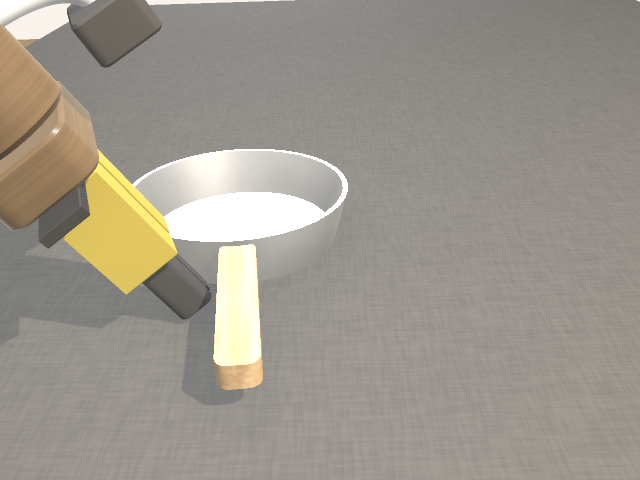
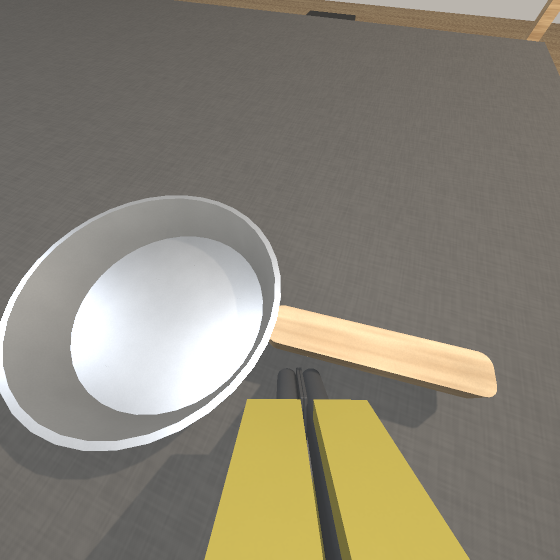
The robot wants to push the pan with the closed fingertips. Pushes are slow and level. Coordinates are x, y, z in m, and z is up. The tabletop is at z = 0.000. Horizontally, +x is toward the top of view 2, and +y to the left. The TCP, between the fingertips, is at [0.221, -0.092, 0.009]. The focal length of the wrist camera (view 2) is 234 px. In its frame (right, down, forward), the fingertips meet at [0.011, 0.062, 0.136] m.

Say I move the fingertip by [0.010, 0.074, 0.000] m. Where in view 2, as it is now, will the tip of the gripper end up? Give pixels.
[175, 367]

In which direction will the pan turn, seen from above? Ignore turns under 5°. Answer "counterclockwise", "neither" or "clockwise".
clockwise

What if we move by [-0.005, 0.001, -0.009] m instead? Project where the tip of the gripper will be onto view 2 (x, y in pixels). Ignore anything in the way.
[296, 396]

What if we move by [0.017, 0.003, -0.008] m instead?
[292, 358]
